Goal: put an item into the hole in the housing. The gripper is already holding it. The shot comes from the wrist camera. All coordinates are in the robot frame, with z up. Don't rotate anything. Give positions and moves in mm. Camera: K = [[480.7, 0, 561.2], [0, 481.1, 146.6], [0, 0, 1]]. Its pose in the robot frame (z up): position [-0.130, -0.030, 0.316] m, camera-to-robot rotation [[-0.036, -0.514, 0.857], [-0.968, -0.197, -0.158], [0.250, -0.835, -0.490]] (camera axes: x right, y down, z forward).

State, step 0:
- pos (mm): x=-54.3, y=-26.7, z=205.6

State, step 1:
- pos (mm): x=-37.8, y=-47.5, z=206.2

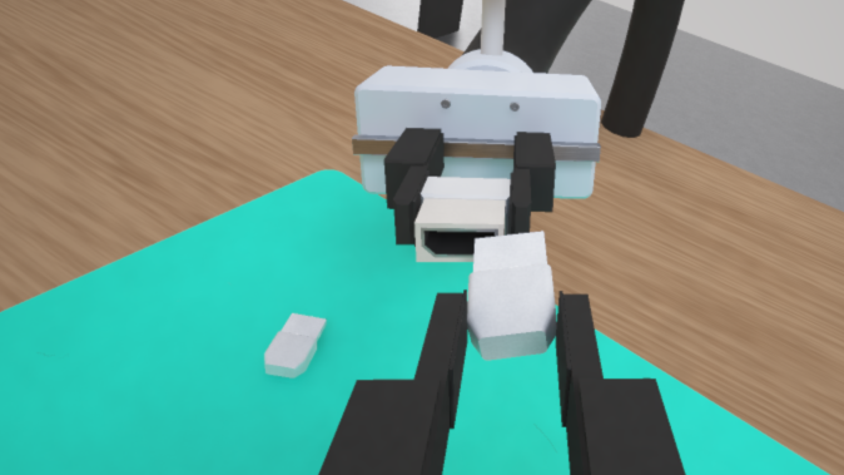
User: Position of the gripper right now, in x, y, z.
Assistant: x=-37.8, y=-47.5, z=206.2
